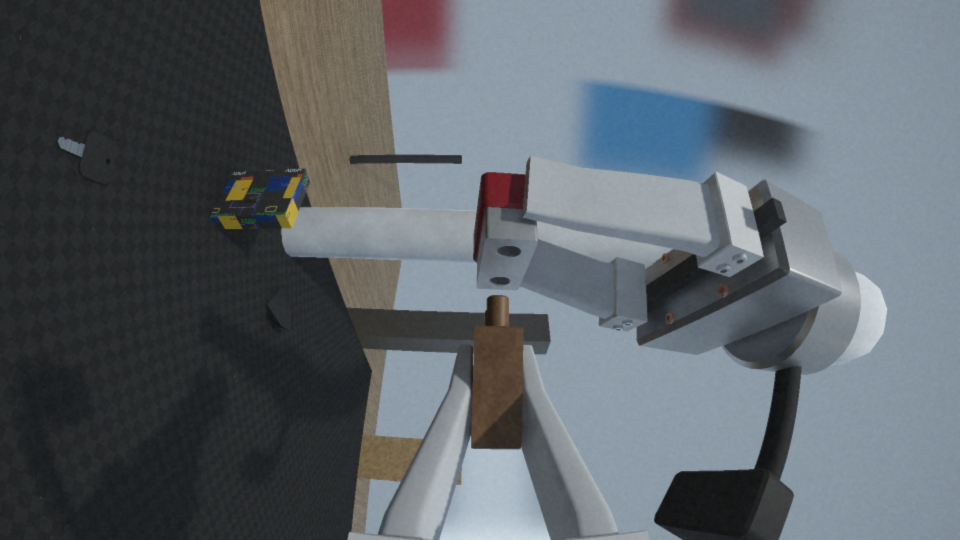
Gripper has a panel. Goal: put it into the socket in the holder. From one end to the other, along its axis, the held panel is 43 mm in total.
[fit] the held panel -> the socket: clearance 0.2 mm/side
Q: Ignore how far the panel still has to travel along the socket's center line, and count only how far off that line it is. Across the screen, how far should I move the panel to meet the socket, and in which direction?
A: 3 mm to the right

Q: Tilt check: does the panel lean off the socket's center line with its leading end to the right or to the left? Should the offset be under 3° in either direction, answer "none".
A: none

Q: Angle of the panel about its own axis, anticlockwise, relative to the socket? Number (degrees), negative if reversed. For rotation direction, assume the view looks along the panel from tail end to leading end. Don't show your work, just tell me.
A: 4

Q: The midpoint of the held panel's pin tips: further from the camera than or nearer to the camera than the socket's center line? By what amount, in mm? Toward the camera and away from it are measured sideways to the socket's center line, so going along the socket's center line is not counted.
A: 1 mm further

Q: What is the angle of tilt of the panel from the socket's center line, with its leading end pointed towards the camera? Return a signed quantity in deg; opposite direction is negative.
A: 10

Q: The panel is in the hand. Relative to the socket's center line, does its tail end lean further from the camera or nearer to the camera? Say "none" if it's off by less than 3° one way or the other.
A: further

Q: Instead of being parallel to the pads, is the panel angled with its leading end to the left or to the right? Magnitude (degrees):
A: 1° right

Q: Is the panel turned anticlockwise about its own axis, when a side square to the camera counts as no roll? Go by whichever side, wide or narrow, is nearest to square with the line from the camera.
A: no

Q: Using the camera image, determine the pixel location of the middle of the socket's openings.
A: [503, 267]

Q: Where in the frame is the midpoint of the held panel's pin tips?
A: [496, 303]

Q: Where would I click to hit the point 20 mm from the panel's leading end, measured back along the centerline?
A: [494, 366]

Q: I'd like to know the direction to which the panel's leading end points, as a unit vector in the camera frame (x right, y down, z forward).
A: [0.03, -0.96, 0.26]

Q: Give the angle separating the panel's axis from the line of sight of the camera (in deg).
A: 79

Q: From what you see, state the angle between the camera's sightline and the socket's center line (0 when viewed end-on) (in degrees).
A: 64

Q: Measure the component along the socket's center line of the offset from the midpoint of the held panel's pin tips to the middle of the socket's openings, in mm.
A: 12

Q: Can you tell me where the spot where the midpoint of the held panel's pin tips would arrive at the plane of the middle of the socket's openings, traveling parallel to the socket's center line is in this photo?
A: [496, 268]
